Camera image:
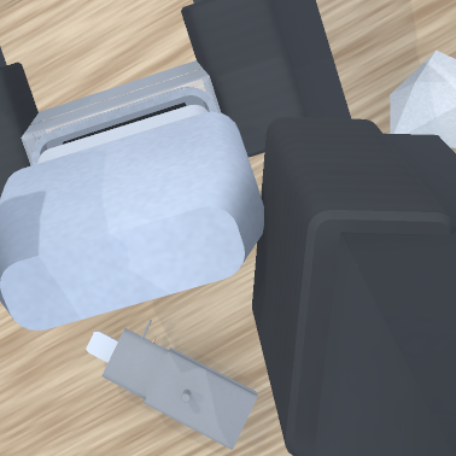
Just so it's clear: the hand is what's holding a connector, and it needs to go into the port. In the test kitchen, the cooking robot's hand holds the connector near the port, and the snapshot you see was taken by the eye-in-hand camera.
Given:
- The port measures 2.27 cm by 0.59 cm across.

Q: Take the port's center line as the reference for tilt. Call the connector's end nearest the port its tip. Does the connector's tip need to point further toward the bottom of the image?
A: Yes

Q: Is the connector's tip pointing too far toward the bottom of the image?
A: No

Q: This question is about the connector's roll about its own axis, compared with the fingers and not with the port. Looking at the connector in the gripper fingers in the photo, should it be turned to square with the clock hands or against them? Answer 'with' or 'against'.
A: with

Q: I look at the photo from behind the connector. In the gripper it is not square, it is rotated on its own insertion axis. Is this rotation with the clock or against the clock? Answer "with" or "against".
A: against

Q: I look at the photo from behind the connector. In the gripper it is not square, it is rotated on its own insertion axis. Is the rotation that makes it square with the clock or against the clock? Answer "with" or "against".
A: with
